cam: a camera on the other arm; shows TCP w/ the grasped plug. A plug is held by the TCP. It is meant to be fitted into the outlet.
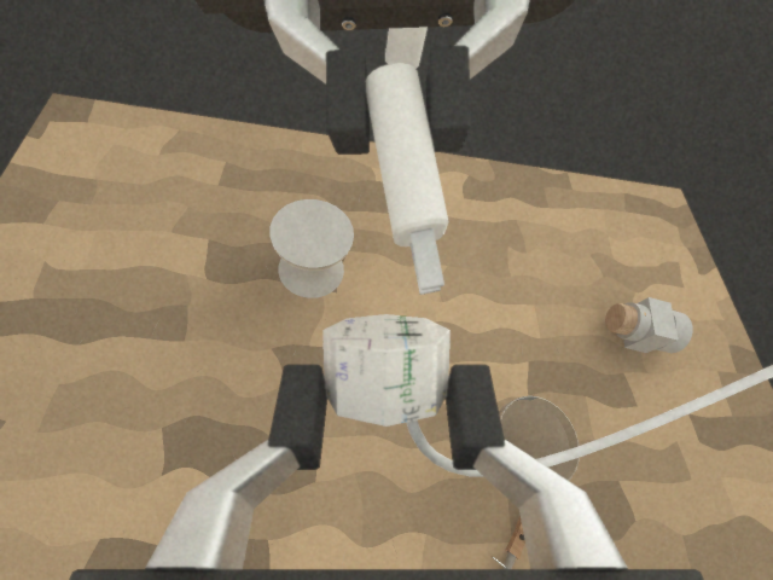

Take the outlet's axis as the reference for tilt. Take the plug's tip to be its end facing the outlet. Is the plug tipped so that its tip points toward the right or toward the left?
Its tip points toward the right.

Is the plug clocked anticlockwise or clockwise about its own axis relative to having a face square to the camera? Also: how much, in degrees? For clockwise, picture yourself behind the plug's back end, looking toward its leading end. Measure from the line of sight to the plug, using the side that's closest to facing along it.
Anticlockwise, 4.2°

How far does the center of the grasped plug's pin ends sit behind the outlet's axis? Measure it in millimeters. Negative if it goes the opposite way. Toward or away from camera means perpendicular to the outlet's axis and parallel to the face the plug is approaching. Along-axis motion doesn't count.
-1

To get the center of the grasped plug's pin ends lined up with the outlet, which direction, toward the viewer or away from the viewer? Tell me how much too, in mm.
Away, 1 mm

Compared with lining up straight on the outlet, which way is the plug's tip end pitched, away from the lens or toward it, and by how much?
Toward the lens, 16.1°

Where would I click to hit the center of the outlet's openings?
x=408, y=328

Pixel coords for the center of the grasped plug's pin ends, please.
x=431, y=290

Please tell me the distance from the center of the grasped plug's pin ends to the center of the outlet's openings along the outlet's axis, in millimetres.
12 mm

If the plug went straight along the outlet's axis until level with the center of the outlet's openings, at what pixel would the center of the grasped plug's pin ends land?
x=430, y=330

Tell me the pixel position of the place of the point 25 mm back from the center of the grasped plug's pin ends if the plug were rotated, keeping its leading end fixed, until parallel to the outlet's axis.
x=433, y=200
